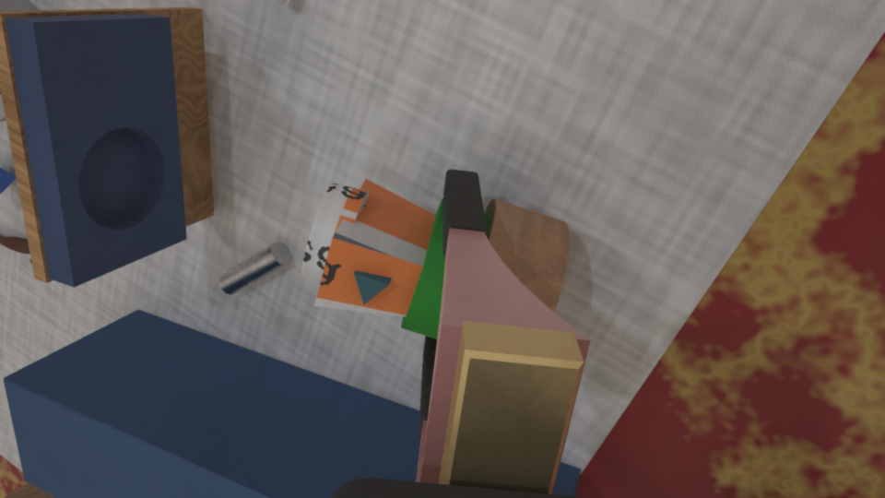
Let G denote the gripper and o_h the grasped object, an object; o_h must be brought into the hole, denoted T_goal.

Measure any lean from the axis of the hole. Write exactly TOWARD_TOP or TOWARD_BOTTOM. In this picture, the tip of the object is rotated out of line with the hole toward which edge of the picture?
TOWARD_TOP

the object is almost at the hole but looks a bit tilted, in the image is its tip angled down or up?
its tip is angled up.

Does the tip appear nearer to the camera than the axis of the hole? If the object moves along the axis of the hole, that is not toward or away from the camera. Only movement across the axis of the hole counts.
No

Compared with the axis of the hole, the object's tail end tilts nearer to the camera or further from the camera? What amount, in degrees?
Further, 24°

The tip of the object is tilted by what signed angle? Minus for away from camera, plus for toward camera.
+24°
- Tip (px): [318, 229]
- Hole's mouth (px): [124, 179]
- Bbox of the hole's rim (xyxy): [78, 127, 165, 229]
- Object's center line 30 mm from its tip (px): [425, 263]
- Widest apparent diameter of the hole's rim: 104 px
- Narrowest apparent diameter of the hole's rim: 84 px
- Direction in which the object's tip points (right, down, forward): [-0.95, -0.31, -0.06]
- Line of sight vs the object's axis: 83°
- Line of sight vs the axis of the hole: 43°
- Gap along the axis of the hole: 65.9 mm
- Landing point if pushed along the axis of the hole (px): [134, 181]
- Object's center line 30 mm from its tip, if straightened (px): [418, 256]
